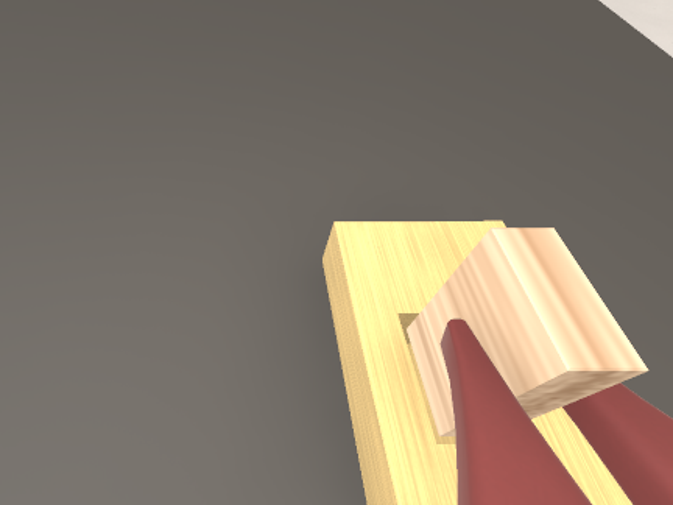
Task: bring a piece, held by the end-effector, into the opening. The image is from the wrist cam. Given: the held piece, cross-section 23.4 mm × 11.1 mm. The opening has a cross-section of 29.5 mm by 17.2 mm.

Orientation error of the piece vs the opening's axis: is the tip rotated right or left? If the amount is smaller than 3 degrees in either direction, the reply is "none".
none
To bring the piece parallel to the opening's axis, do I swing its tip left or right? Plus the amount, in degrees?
Right, 0.5 degrees
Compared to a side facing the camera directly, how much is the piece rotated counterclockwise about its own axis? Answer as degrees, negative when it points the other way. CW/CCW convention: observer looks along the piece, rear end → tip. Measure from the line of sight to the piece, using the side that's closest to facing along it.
-29.1
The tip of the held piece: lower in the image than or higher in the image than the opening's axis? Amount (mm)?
Lower, 2.1 mm
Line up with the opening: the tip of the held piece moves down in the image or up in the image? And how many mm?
Up, 2.1 mm
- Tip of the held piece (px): x=444, y=378
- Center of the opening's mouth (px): x=450, y=371
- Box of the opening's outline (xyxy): [397, 313, 514, 443]
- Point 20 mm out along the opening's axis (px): x=487, y=342
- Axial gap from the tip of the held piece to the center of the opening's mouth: 1.8 mm
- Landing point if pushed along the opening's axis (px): x=441, y=381
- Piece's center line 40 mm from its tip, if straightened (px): x=535, y=307
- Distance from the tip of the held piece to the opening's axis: 3.5 mm
